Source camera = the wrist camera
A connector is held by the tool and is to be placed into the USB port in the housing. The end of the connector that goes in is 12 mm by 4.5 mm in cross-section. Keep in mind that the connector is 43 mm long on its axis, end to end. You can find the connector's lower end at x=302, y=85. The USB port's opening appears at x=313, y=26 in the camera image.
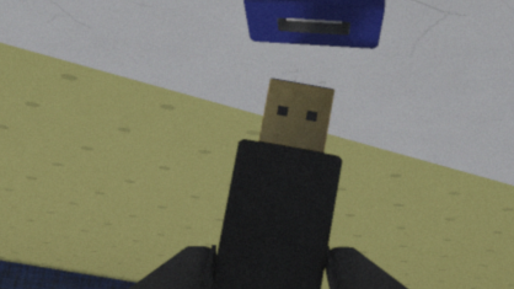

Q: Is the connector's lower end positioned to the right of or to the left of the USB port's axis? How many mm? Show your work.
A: Tip at x=302, y=85, USB port at x=313, y=26
Gap along the axis ≈ 6.7 mm
Pushed straight in, it lands at x=305, y=52
Its miss has a component of 6.5 px to the left
Scale that way ≈ 5.56 px/mm
Offset = 6.5 / 5.56 = 1.2 mm
Answer: Left, 1.2 mm

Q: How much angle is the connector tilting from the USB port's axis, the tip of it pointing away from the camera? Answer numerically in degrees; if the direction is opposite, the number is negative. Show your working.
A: If it were straight, the connector would be seen about 68° from end-on
It's seen about 78° from end-on
Its back end leans 78 - 68 = 10° further from the camera, so its tip points nearer to the camera
Answer: -10

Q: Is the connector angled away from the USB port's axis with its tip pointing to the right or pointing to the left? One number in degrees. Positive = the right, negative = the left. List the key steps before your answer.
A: Tip at x=302, y=85
30 mm back along its center line: x=273, y=249
If it were straight, that would be at x=289, y=248
The difference has a component of 16.8 px to the left
At about 5.77 px/mm, that's 16.8 / 5.77 = 2.9 mm
Its back end leans asin(2.9 / 30) = 6° that way, so its tip points to the right
Answer: 6

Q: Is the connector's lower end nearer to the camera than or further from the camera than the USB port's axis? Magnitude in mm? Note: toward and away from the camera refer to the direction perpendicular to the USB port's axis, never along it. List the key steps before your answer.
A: Tip at x=302, y=85, USB port at x=313, y=26
Gap along the axis ≈ 6.7 mm
Pushed straight in, it lands at x=305, y=52
Its miss has a component of 26.0 px further from the camera
Scale that way ≈ 2.41 px/mm
Offset = 26.0 / 2.41 = 10.8 mm
Answer: Further, 10.8 mm

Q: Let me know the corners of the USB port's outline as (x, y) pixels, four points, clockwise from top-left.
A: x=276, y=17, x=350, y=22, x=349, y=35, x=278, y=30

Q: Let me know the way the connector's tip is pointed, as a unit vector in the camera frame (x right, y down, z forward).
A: [0.18, -0.97, 0.18]

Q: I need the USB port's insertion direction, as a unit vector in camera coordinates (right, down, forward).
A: [0.08, -0.93, 0.35]
